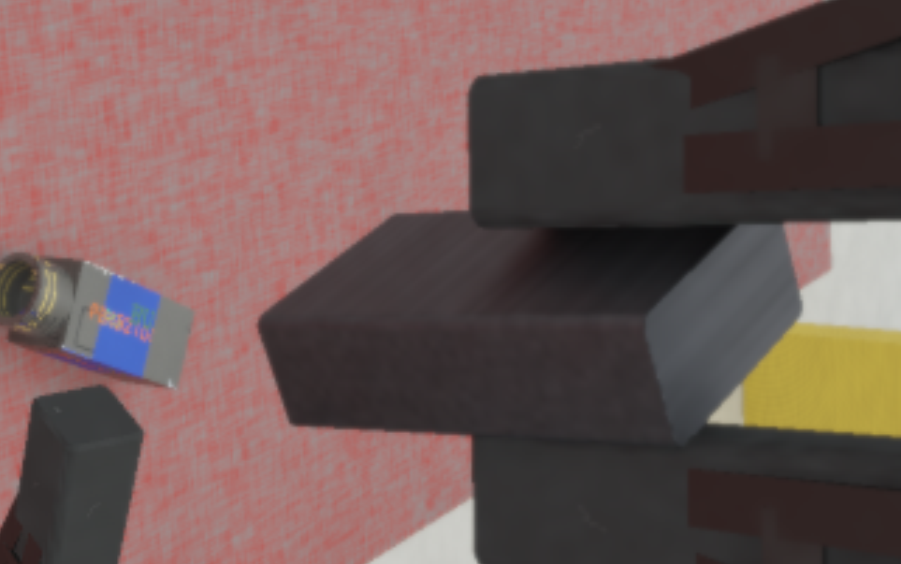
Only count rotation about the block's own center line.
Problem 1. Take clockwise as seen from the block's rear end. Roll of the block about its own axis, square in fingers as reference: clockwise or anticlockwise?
Anticlockwise
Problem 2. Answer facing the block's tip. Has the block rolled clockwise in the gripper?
Yes
